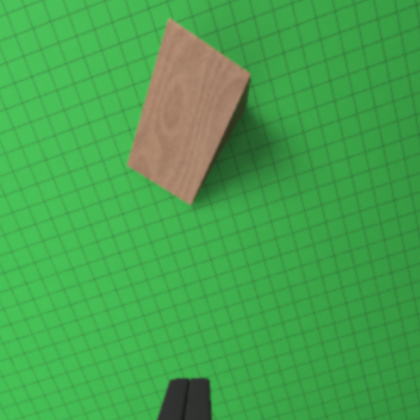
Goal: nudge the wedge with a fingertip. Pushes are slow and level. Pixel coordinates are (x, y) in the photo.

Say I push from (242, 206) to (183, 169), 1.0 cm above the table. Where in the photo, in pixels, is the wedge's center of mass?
(192, 113)

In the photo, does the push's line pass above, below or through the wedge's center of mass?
Below it

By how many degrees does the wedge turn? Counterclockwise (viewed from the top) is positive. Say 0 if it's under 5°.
-22
